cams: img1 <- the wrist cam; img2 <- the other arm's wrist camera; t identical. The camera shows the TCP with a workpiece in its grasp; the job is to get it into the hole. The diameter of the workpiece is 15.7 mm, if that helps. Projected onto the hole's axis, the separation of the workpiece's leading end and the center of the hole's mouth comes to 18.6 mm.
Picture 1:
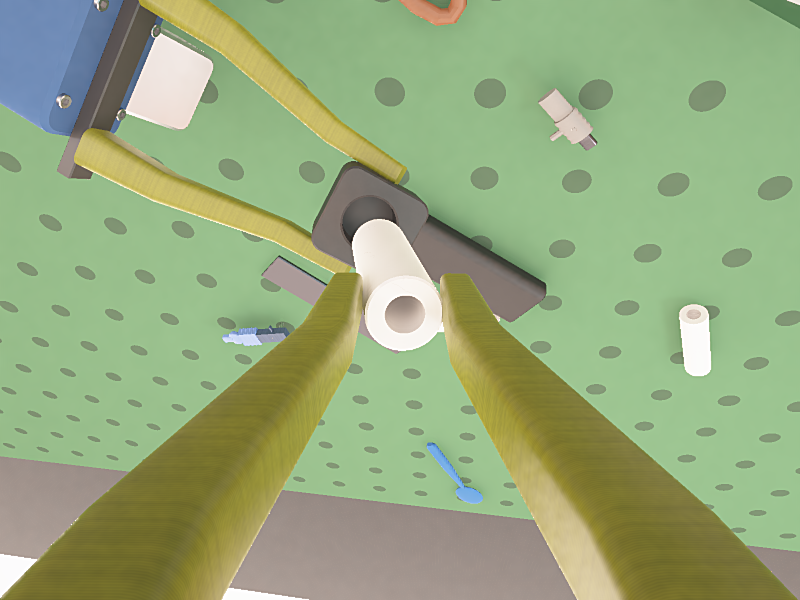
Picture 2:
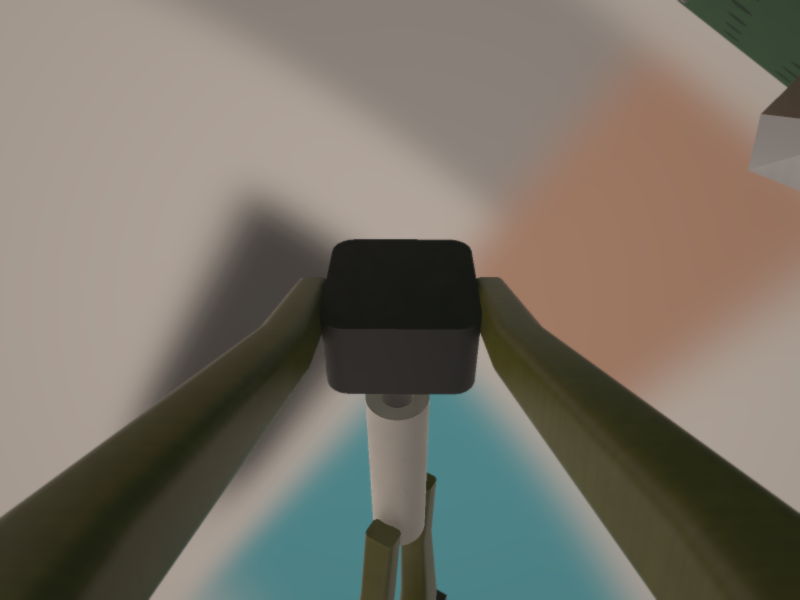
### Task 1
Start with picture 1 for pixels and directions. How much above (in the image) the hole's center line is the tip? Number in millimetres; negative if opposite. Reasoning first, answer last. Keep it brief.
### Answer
Tip at (379, 245), hole at (369, 224)
Gap along the axis ≈ 18.6 mm
Pushed straight in, it lands at (374, 232)
Its miss has a component of 7.6 px down in the image
Scale that way ≈ 3.04 px/mm
Offset = 7.6 / 3.04 = 2.5 mm
Answer: -2.5
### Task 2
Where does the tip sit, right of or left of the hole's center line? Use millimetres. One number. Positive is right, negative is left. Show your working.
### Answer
Tip at (379, 245), hole at (369, 224)
Gap along the axis ≈ 18.6 mm
Pushed straight in, it lands at (374, 232)
Its miss has a component of 4.5 px right
Scale that way ≈ 3.08 px/mm
Offset = 4.5 / 3.08 = 1.5 mm
Answer: +1.5
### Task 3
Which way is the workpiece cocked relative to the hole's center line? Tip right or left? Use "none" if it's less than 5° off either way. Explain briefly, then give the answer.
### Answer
Tip at (379, 245)
50 mm back along its center line: (400, 303)
If it were straight, that would be at (400, 303)
The difference has a component of 0.6 px right
At about 4.8 px/mm, that's 0.6 / 4.8 = 0.1 mm
Its rear end leans asin(0.1 / 50) = 0° that way
Answer: none
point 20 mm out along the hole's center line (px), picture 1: (374, 238)
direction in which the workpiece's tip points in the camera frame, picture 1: [-0.12, -0.33, 0.94]
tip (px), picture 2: (397, 395)
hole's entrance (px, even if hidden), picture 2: (403, 345)
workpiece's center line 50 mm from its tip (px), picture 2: (398, 509)
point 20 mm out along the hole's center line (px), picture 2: (403, 406)
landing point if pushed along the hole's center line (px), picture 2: (396, 337)
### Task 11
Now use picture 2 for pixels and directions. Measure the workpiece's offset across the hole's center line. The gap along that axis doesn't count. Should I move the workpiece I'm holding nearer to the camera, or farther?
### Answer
I should move it nearer.
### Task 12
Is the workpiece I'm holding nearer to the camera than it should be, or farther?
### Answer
It's farther than it should be.
